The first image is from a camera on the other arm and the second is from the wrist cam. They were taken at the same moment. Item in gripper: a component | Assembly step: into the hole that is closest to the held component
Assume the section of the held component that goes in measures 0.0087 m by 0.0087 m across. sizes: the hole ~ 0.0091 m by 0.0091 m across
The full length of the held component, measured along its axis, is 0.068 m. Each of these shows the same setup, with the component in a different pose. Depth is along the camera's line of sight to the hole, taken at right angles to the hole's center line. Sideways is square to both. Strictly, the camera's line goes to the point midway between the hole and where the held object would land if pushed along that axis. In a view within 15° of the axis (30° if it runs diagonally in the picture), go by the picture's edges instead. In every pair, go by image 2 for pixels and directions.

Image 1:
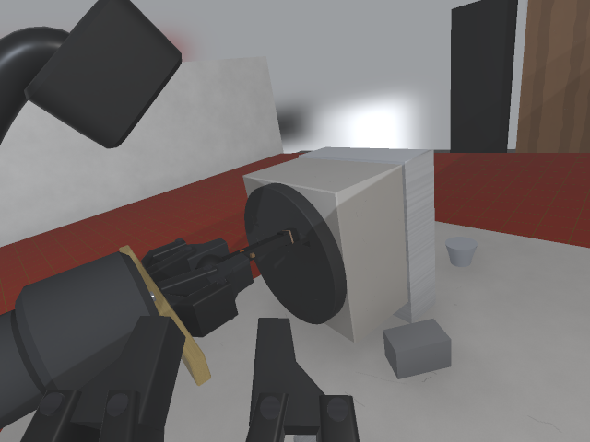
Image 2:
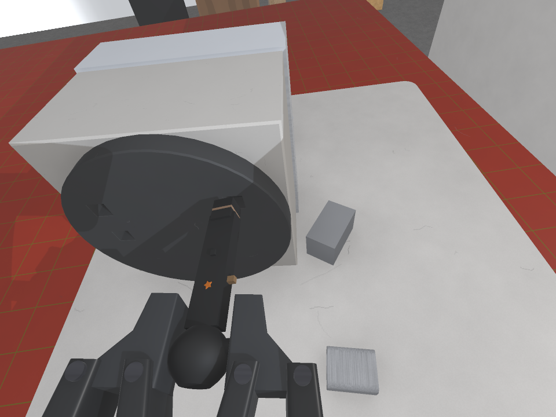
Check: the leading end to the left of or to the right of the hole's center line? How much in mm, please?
left, 3 mm

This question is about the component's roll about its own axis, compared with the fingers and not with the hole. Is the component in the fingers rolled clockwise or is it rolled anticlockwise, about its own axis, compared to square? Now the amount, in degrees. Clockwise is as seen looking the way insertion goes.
anticlockwise, 18 deg

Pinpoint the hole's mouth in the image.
(234, 202)

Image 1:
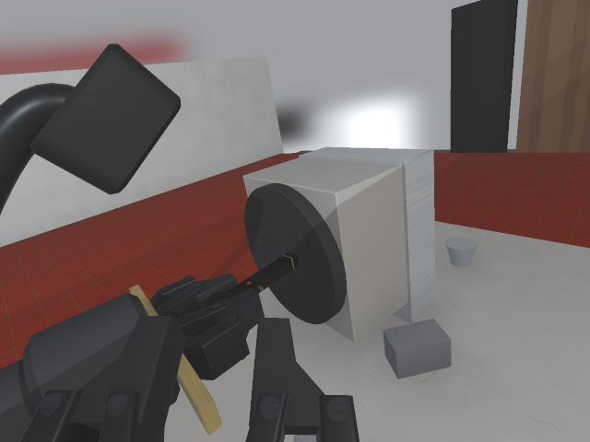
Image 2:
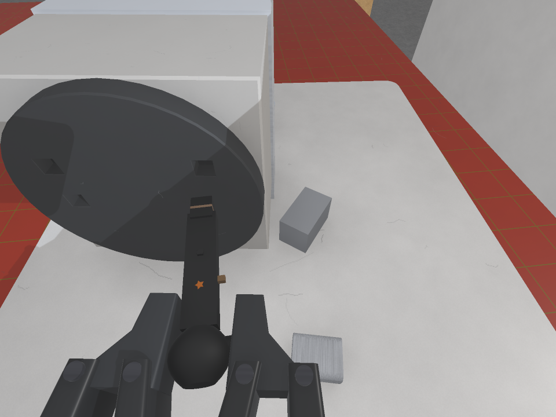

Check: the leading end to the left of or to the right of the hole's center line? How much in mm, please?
right, 3 mm

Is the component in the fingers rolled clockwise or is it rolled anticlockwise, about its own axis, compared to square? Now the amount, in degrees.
0 deg

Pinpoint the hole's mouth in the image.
(203, 168)

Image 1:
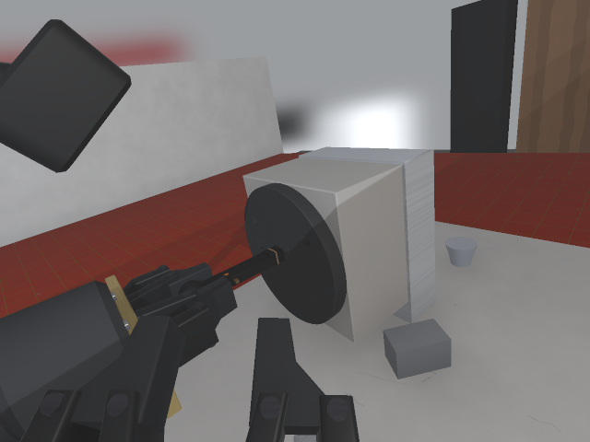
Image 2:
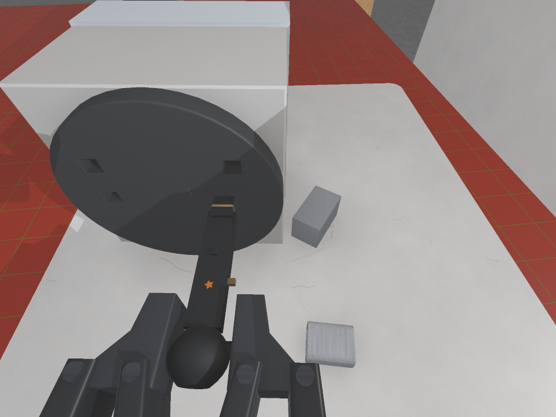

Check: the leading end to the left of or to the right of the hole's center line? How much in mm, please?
0 mm

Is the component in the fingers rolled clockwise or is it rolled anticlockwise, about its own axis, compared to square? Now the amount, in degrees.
0 deg

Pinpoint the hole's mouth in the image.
(231, 168)

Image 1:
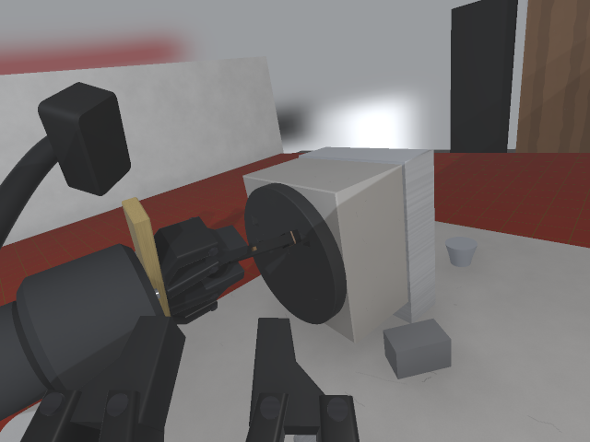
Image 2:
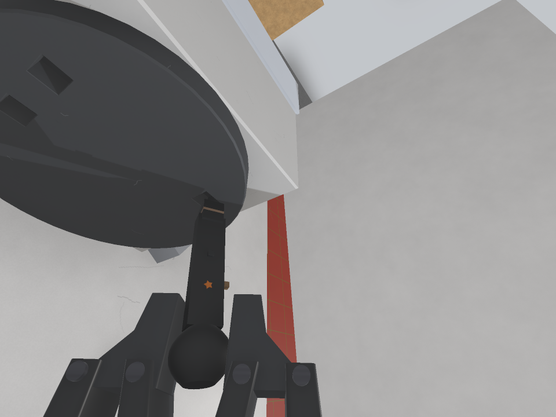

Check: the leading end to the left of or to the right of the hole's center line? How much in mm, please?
right, 3 mm

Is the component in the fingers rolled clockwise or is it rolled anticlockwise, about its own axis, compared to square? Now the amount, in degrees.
clockwise, 27 deg

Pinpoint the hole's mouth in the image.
(205, 200)
